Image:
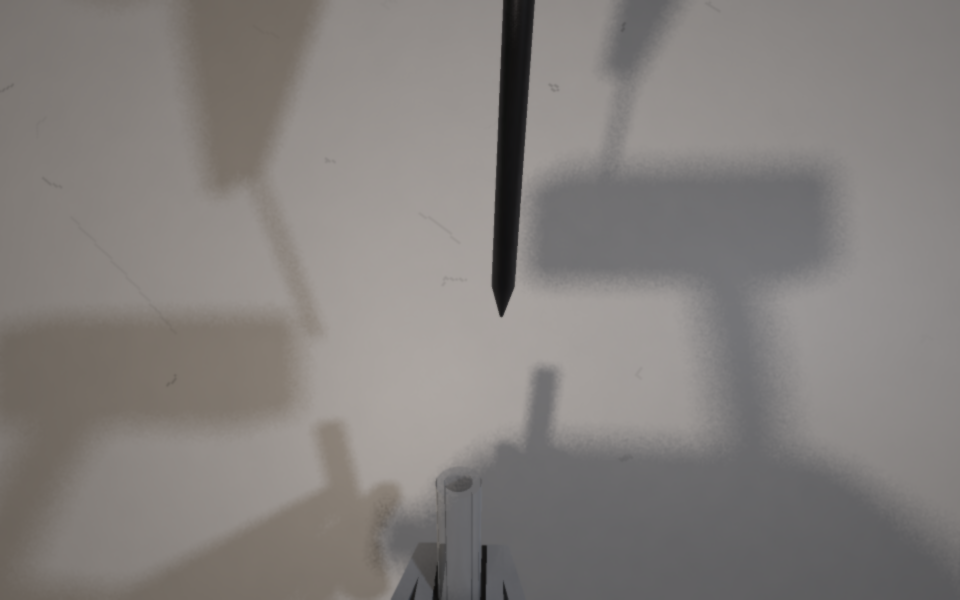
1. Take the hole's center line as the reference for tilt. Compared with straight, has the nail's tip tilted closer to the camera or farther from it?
Farther from the camera.

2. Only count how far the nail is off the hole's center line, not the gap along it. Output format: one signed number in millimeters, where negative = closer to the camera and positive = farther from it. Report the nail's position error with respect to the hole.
-3.3

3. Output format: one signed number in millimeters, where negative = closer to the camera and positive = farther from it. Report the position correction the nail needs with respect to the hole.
3.3

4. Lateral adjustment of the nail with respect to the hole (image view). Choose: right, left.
Left
